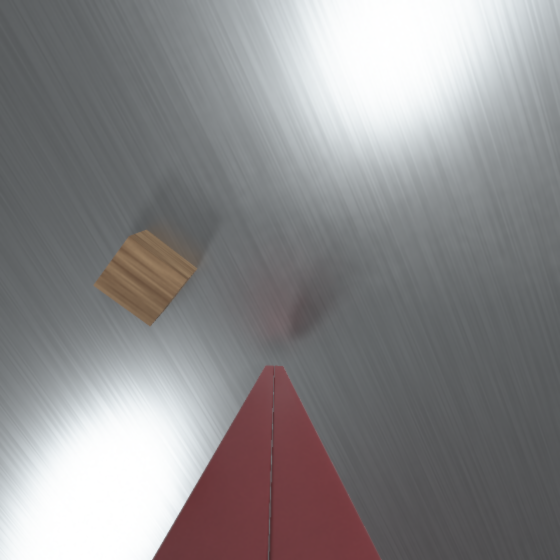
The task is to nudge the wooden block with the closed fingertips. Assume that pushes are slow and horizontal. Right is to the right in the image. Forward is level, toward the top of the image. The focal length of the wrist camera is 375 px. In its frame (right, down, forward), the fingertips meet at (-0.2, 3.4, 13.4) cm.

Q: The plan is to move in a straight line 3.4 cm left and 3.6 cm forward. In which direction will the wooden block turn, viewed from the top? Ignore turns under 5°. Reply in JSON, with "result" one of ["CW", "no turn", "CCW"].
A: {"result": "CCW"}

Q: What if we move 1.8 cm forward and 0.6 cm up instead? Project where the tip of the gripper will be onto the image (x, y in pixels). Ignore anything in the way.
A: (273, 334)

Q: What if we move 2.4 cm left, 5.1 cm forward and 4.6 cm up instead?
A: (153, 260)

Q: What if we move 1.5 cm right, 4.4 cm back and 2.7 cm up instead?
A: (321, 541)
